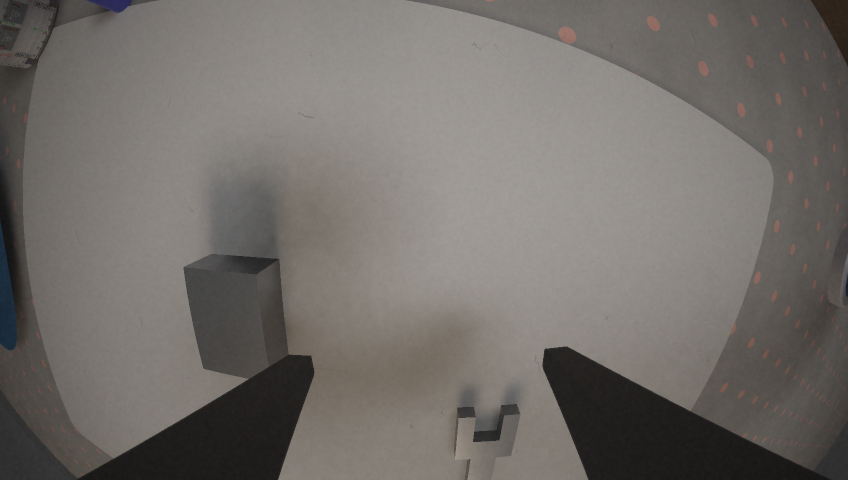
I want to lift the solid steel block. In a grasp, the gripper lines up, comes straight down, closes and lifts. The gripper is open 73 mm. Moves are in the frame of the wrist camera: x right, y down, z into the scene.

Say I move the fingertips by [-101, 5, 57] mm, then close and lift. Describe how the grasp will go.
It's held firmly, and lifts cleanly.

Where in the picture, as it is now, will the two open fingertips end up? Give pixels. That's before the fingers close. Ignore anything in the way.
[184, 318] and [295, 326]

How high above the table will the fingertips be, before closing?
8 mm

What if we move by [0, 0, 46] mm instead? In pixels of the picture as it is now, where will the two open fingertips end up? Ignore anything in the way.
[344, 328] and [509, 323]

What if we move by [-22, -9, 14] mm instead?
[268, 322] and [471, 321]

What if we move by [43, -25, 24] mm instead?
[444, 280] and [619, 270]
